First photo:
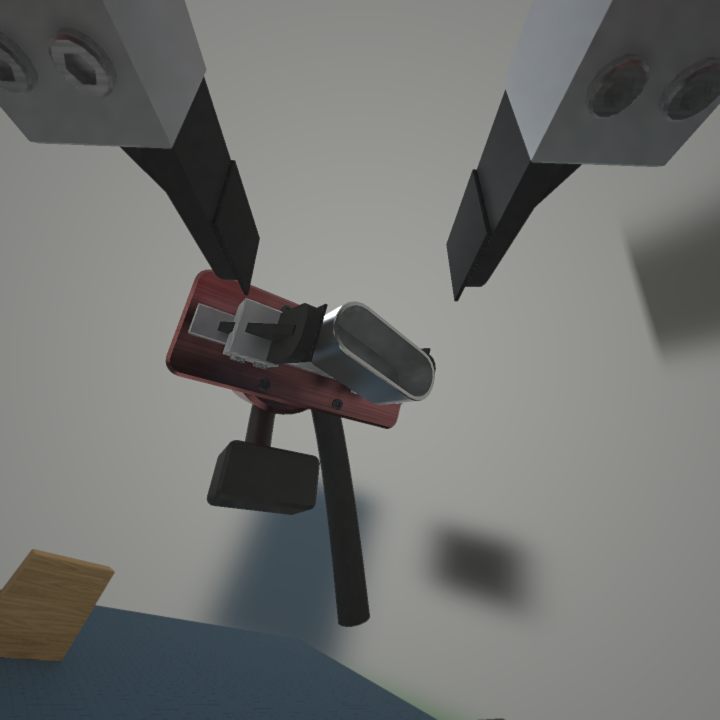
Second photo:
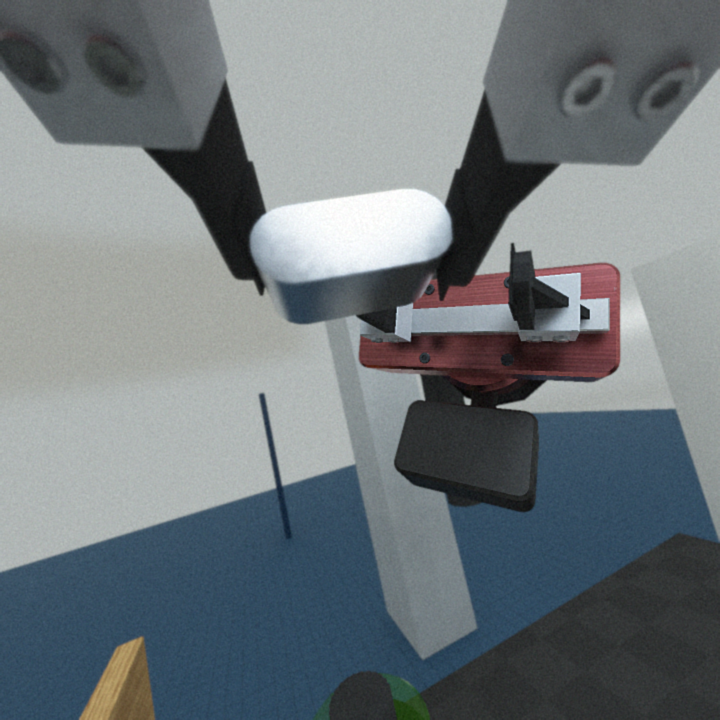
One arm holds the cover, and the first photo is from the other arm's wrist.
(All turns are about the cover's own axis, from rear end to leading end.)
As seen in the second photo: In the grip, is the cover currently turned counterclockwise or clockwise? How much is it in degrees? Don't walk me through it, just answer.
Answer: Counterclockwise, 15 degrees
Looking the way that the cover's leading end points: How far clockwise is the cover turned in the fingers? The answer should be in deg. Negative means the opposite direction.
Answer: -15
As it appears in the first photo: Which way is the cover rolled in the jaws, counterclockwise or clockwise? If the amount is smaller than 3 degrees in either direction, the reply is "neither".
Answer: Clockwise
